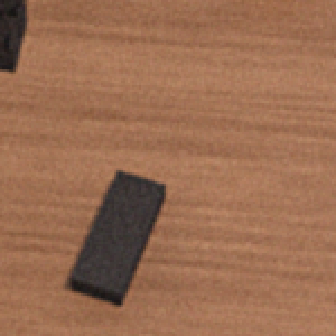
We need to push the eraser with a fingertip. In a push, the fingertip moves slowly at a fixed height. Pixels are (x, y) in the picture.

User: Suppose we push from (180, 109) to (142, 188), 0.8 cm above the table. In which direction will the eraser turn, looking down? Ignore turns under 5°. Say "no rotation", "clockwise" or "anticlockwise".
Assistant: no rotation

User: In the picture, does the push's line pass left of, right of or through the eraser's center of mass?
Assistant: Through it

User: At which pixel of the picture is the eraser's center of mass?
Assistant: (119, 237)
